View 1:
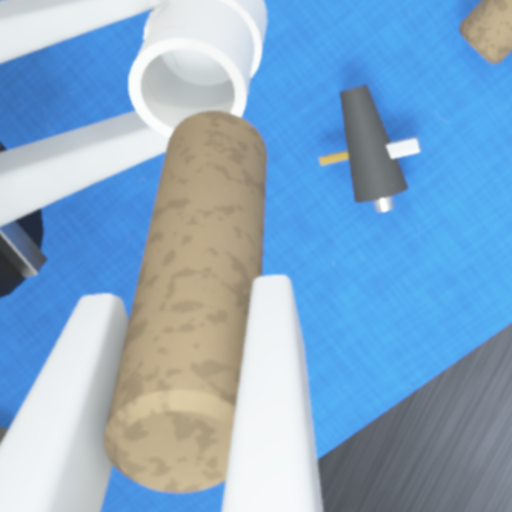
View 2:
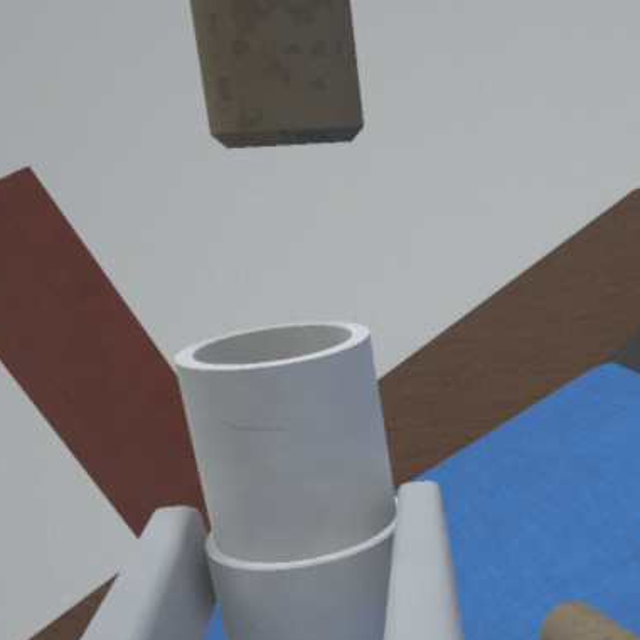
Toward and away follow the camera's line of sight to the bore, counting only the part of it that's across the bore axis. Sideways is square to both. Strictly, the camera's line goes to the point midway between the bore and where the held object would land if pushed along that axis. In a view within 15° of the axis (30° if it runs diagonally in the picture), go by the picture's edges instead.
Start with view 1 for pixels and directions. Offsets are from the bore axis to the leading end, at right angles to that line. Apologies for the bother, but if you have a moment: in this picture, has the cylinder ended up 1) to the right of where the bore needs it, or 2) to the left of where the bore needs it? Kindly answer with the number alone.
1
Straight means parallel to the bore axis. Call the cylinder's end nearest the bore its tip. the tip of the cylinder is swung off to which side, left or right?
left
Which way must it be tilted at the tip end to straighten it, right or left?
right
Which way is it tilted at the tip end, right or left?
left
